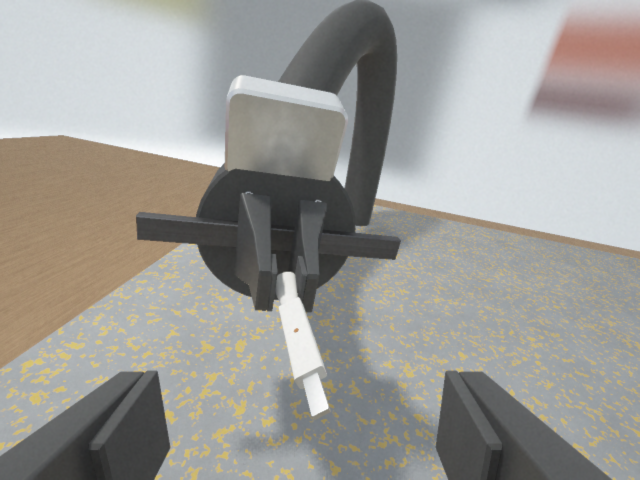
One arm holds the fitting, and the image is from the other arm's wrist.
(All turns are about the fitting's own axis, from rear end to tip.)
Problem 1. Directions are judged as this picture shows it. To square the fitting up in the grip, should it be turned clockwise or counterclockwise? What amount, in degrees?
Clockwise, 31.4 degrees
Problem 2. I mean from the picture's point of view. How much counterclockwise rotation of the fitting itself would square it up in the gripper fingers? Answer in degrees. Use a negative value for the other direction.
-31.4
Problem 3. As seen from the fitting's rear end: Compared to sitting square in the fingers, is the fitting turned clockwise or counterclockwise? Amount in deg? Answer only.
Clockwise, 31.4 degrees
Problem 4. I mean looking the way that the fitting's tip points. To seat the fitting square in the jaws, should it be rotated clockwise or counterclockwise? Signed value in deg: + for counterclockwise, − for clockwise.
31.4
